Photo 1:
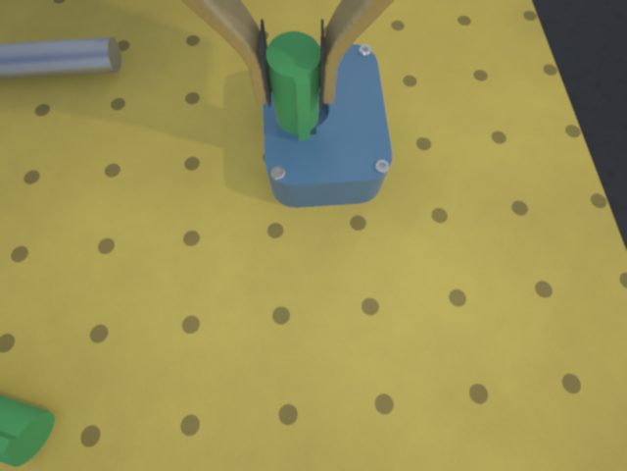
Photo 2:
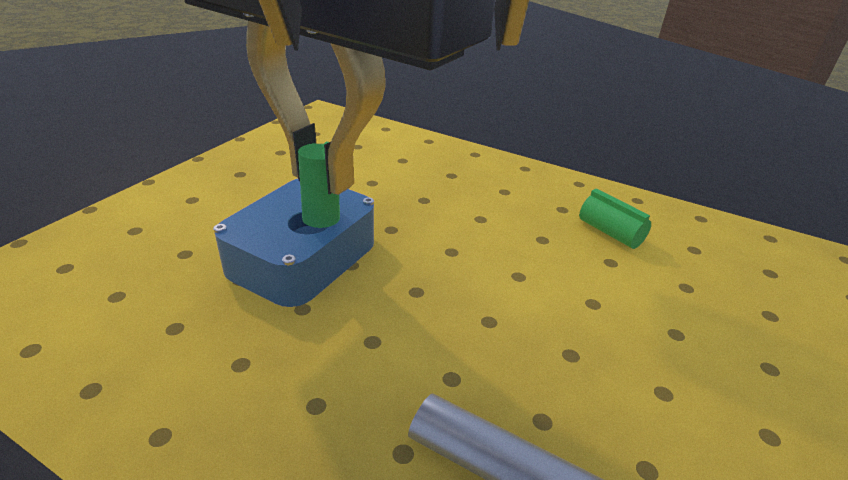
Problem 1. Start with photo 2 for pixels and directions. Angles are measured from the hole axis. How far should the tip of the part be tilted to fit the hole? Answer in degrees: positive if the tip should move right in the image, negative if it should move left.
+2°
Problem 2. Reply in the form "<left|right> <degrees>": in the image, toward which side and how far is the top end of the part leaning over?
right 2
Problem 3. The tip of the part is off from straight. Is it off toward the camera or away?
toward
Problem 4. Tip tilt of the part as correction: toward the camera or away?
As correction, the tip should be tilted 2° away from the camera.
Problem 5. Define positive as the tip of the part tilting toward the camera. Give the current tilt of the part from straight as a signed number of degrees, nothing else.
2
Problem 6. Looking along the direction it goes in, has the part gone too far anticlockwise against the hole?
Yes
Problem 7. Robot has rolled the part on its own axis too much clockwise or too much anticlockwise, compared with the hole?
anticlockwise
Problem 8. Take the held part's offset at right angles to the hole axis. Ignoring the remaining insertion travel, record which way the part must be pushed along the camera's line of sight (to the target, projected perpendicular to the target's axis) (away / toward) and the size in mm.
Toward, 0.8 mm
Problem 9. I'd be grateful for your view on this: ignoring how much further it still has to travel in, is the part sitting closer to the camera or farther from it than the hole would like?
farther
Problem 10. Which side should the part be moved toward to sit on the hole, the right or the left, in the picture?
left
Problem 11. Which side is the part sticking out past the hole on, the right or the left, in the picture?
right
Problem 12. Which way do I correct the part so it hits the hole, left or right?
left
